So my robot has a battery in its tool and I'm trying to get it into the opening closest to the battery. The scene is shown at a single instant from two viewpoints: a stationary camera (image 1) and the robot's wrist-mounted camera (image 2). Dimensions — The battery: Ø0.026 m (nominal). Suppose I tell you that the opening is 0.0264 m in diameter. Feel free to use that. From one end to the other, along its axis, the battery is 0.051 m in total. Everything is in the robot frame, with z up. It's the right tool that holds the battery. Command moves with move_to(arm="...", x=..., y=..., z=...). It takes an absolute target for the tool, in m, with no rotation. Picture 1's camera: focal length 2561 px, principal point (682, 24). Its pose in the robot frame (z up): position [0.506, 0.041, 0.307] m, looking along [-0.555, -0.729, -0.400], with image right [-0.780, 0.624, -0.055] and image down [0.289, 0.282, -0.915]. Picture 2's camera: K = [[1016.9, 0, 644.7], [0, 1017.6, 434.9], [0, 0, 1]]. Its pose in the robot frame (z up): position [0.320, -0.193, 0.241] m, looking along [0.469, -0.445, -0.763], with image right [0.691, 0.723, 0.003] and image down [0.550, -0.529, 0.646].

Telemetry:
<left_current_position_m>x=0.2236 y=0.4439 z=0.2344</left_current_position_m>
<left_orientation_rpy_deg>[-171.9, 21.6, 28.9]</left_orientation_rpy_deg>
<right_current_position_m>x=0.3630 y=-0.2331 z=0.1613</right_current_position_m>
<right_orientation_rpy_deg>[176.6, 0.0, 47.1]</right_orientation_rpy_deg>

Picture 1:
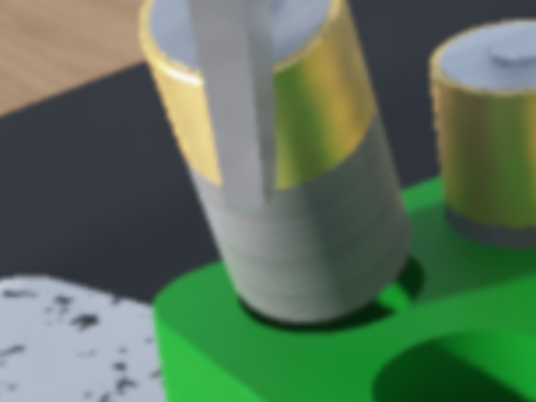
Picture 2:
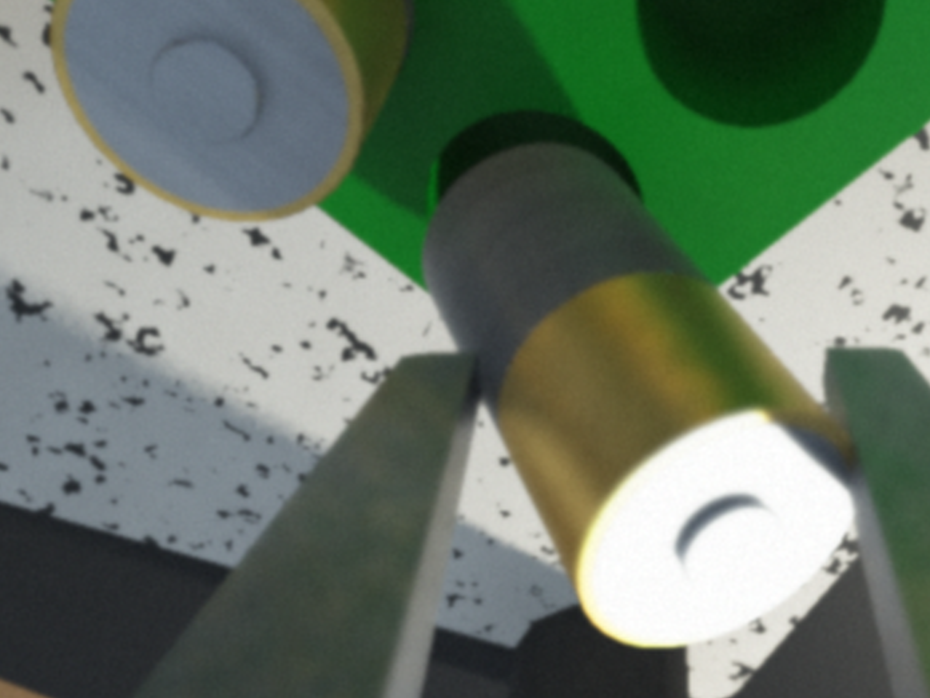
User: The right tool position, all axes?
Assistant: x=0.3630 y=-0.2331 z=0.1613

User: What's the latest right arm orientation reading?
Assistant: [176.6, 0.0, 47.1]
